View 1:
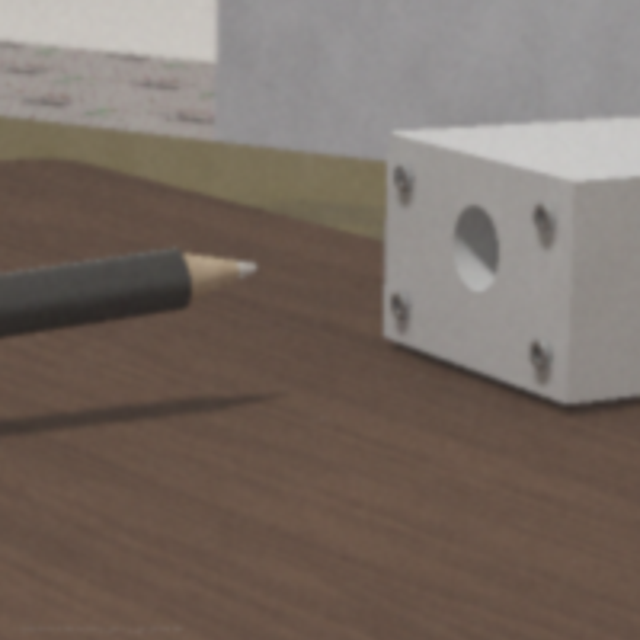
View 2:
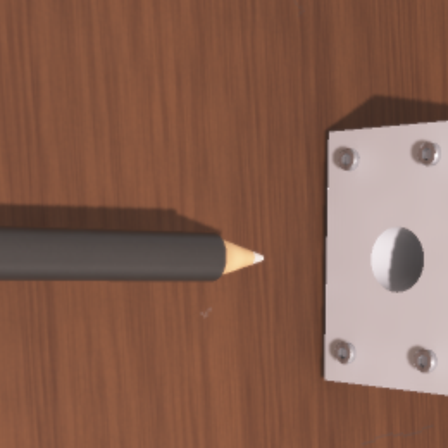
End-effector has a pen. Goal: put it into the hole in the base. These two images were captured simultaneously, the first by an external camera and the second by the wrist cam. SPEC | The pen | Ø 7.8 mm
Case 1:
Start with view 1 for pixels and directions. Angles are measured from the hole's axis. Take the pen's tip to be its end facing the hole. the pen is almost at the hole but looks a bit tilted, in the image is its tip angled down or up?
its tip is angled up.
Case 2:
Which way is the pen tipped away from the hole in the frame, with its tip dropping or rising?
rising
